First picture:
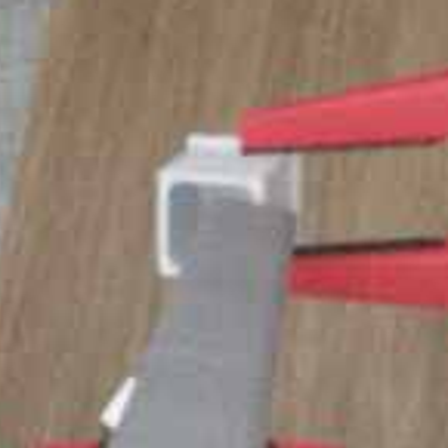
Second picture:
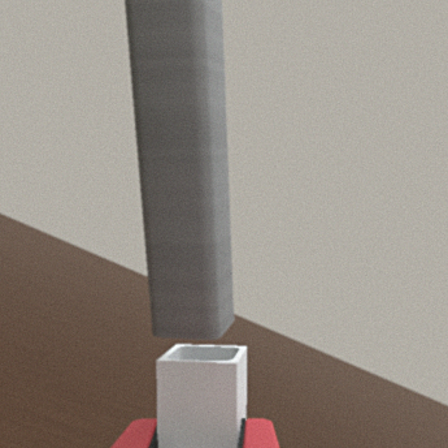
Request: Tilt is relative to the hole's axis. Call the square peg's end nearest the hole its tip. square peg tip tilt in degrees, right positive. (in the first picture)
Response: -10

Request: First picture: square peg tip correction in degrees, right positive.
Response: 10

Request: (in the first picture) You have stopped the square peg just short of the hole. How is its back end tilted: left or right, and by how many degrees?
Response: Right, 10°

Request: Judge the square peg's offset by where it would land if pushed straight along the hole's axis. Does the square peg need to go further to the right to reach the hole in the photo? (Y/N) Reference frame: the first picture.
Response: N

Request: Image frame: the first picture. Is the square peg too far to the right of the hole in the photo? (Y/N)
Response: Y

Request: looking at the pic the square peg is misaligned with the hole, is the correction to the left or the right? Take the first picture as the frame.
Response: to the left

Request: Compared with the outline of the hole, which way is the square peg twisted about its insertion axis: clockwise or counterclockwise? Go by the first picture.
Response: It's twisted clockwise.

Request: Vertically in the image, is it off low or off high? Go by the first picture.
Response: Low

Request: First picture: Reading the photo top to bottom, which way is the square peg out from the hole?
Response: Toward the bottom
